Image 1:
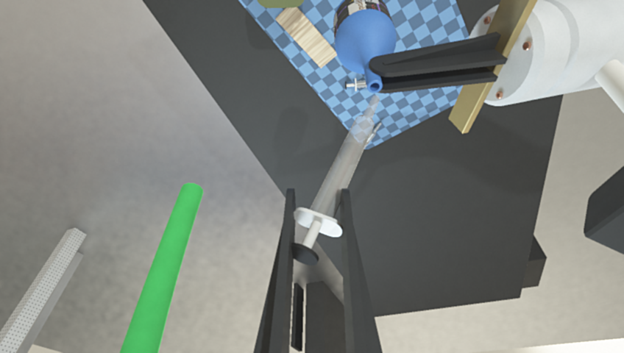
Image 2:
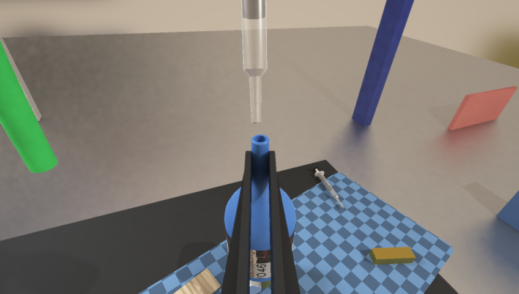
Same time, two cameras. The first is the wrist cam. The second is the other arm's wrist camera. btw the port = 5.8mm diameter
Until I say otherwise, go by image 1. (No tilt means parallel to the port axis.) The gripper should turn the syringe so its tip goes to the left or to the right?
So the tip goes to the left.
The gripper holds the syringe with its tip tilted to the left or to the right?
The tip is tilted to the right.
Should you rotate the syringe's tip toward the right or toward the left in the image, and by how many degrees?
Toward the left, 21°
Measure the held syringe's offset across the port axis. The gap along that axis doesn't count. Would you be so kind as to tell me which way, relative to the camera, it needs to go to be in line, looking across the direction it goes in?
Toward the camera
